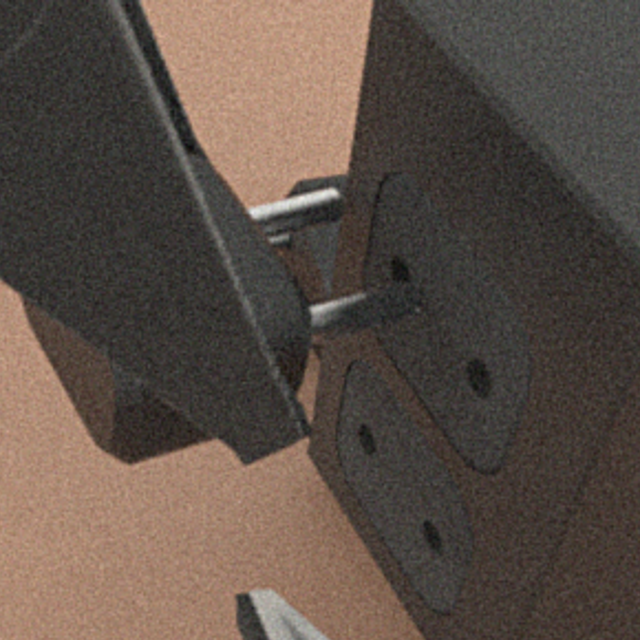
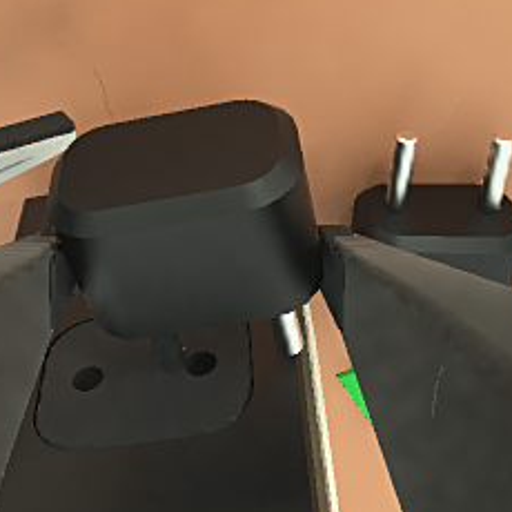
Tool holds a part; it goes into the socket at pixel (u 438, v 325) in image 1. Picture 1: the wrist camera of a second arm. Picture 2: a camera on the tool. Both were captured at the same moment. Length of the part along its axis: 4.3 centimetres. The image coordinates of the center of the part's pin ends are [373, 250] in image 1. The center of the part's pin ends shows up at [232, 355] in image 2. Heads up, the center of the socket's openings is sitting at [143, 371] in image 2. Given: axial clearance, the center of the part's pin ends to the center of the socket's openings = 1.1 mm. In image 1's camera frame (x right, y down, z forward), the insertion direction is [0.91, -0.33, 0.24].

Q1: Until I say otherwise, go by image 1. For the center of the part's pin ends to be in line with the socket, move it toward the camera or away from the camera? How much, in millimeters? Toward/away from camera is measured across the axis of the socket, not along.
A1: Toward, 9 mm
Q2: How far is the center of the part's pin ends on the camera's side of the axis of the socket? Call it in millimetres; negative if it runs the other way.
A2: -9
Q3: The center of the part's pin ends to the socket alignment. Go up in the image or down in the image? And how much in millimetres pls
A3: Down, 11 mm
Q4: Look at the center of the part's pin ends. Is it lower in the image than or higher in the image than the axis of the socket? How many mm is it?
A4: Higher, 11 mm
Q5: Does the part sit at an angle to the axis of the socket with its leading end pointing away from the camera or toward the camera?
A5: Away
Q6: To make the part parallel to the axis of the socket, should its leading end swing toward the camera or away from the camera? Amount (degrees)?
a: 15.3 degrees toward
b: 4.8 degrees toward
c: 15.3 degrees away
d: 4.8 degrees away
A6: b
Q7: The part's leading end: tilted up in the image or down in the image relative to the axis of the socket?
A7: Down
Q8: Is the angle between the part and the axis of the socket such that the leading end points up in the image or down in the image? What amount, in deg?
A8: Down, 2.3 degrees
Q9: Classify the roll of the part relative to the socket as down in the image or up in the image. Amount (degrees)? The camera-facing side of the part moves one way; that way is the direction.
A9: 0.0 degrees
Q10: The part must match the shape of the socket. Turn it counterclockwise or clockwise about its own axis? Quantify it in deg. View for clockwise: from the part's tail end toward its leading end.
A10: 0.0 degrees
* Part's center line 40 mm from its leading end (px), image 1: [86, 325]
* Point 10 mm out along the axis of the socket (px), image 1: [367, 349]
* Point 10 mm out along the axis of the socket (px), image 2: [129, 327]
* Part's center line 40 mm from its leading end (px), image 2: [173, 170]
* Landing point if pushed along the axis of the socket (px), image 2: [233, 359]
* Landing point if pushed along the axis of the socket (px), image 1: [380, 247]
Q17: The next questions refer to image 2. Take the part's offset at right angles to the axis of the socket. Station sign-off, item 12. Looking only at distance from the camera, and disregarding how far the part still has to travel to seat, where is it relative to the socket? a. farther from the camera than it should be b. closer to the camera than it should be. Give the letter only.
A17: b
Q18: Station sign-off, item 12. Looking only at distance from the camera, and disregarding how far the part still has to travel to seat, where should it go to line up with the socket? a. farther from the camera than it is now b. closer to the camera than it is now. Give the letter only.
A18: a
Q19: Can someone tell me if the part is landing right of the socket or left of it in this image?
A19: It's landing right of it.
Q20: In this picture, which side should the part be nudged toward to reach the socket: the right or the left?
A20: It should be nudged toward the left.
